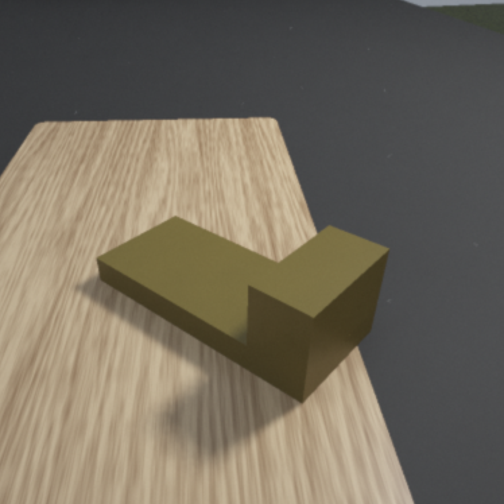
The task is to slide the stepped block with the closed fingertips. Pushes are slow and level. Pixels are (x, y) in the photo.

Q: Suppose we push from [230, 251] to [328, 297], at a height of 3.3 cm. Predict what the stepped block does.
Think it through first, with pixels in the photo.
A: In the photo, it goes mostly right.
The center of mass is at [254, 294]. Projected to the push's height, it's at [255, 263].
The push's line passes through the center of mass.
Pushing right, through the center of mass, slides it with almost no turn.
Answer: It slides along with almost no turn.
